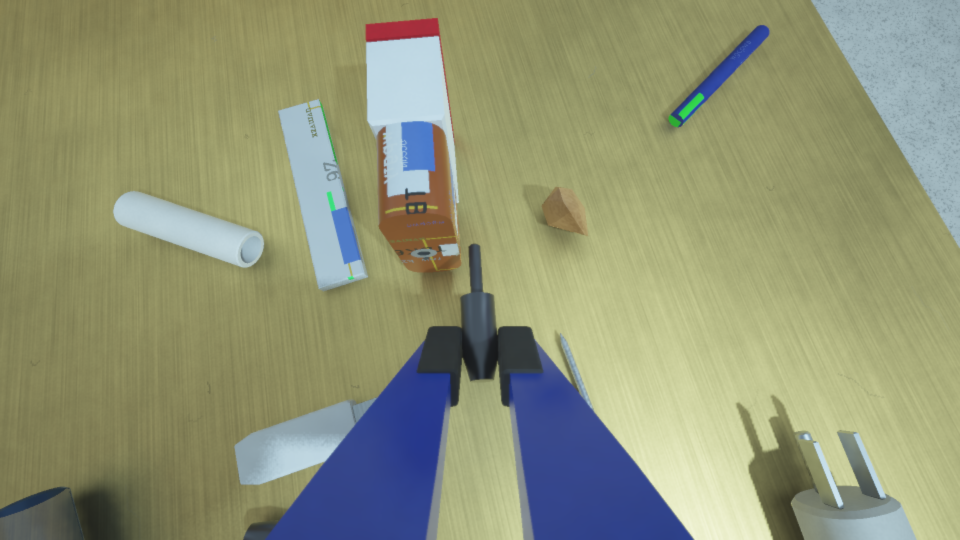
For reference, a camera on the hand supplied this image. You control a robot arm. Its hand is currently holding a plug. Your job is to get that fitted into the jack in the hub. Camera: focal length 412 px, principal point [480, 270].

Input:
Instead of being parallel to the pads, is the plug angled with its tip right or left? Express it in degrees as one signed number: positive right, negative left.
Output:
-3

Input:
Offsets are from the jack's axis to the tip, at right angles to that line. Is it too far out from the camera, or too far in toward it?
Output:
Too far in toward the camera, 6 mm.

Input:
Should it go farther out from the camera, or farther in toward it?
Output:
Farther out from the camera, 6 mm.

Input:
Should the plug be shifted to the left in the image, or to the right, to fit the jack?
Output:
It should be shifted to the left.

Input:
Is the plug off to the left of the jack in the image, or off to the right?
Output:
It's off to the right.

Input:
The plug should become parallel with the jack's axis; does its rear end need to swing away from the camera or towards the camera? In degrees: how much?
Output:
6 degrees away

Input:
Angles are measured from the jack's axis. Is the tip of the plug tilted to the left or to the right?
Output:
The tip is tilted to the right.

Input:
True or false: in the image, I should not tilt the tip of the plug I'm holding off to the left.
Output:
False

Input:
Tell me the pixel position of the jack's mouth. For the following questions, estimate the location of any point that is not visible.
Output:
[423, 253]

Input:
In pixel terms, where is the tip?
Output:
[474, 245]

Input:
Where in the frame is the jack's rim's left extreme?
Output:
[417, 253]

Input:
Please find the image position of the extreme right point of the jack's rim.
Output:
[430, 252]

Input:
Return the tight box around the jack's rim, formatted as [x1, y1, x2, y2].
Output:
[417, 251, 430, 255]

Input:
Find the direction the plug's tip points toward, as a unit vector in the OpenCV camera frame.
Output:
[-0.06, -0.93, 0.37]

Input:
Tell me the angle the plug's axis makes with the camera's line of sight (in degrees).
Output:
65

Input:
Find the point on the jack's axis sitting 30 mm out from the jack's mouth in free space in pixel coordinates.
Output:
[428, 342]

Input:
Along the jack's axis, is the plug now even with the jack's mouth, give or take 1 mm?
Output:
yes

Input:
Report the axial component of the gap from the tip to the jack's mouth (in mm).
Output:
0

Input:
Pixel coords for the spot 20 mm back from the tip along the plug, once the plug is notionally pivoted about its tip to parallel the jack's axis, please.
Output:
[479, 305]

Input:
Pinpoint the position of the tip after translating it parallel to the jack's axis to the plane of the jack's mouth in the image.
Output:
[474, 244]

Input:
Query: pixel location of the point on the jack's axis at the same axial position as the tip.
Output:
[423, 254]
